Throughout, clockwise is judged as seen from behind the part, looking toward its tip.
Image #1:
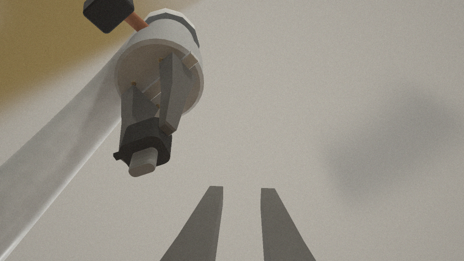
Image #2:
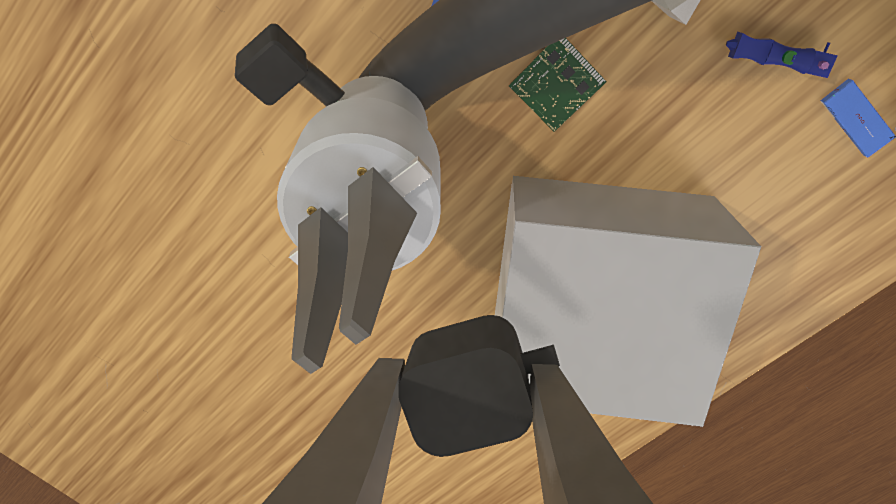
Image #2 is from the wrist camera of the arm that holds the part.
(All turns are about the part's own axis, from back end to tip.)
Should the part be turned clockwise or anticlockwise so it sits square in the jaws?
clockwise
